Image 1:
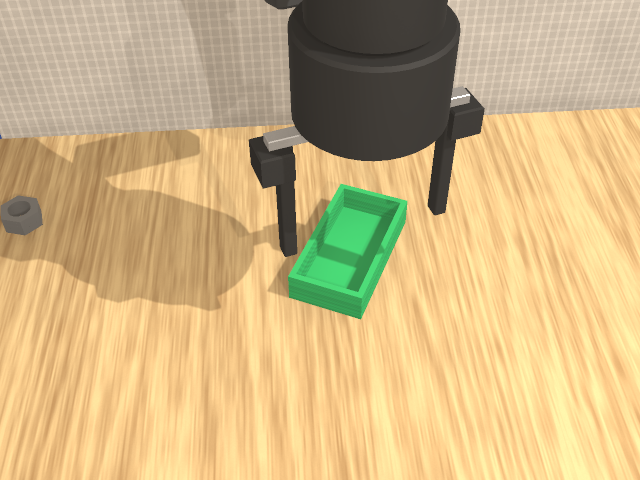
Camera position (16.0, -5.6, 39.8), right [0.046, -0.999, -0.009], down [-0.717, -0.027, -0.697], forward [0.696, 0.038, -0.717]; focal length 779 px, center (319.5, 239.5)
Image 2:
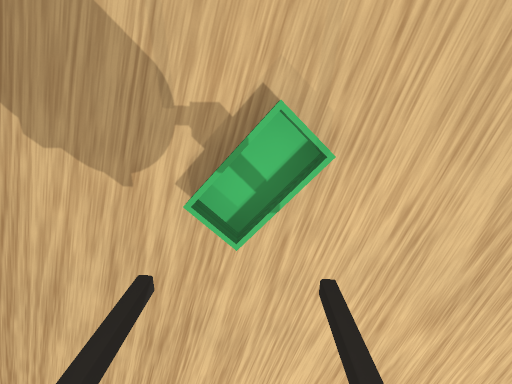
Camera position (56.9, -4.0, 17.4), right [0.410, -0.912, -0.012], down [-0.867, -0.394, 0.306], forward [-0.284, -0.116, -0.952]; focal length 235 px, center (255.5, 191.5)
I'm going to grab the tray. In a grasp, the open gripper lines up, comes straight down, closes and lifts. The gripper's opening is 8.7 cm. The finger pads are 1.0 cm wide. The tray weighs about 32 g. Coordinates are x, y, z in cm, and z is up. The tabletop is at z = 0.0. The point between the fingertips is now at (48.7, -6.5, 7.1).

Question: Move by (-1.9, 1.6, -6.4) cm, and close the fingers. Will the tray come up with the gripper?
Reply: No.

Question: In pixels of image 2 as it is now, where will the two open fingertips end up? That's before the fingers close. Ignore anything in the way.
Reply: (161, 240) and (269, 242)

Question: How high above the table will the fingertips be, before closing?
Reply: 0.7 cm

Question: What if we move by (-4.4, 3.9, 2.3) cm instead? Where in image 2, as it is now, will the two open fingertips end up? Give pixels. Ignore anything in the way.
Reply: (25, 357) and (210, 362)

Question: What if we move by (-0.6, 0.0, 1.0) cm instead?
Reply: (141, 305) and (318, 309)

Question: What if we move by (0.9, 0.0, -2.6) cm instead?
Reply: (175, 244) and (315, 247)
